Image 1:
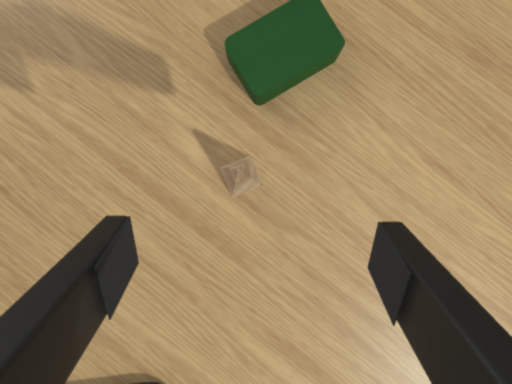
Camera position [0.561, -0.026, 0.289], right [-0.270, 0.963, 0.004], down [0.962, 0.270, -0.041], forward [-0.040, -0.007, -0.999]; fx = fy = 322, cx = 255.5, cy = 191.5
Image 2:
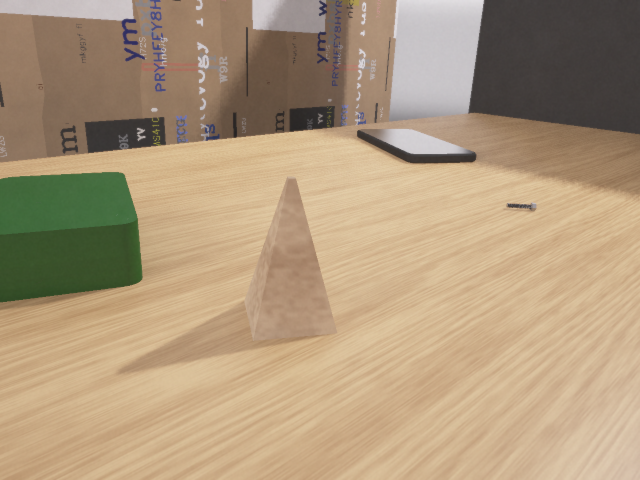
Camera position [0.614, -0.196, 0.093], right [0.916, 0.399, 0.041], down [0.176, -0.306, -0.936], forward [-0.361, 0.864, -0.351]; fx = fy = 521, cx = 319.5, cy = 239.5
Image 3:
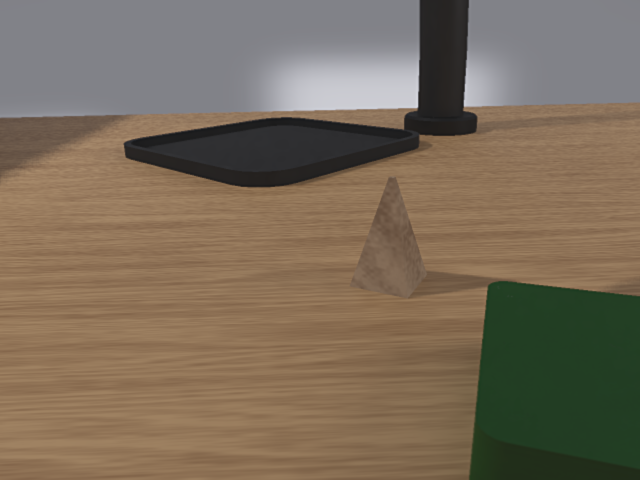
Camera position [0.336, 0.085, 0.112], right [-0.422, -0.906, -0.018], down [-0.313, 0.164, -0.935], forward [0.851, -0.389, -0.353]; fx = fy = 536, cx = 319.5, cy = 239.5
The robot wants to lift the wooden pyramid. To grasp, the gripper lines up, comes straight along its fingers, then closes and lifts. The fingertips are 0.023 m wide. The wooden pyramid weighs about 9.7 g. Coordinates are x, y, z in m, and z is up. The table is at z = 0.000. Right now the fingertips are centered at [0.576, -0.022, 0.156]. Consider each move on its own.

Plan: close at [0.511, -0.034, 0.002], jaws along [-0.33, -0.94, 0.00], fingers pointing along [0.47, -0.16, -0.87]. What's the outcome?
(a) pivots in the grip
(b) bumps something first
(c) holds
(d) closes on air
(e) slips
b

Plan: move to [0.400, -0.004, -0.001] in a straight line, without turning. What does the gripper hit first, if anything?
The bar of soap

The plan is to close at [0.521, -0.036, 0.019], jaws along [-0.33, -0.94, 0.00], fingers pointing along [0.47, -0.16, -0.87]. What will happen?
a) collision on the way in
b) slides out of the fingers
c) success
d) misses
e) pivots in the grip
b

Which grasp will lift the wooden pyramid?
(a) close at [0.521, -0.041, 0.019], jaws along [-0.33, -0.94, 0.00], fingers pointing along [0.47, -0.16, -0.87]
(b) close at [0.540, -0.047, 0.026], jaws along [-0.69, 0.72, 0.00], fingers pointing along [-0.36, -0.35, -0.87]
(b)

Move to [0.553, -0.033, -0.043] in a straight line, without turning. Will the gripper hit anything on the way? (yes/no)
yes

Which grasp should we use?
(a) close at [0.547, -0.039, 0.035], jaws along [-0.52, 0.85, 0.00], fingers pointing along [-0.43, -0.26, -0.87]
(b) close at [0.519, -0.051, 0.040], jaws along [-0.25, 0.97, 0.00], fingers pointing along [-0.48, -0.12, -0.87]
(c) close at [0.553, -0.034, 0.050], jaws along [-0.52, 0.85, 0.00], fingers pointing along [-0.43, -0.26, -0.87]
(a)

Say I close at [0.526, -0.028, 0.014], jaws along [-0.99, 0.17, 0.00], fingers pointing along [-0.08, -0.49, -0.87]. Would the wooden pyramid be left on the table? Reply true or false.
true
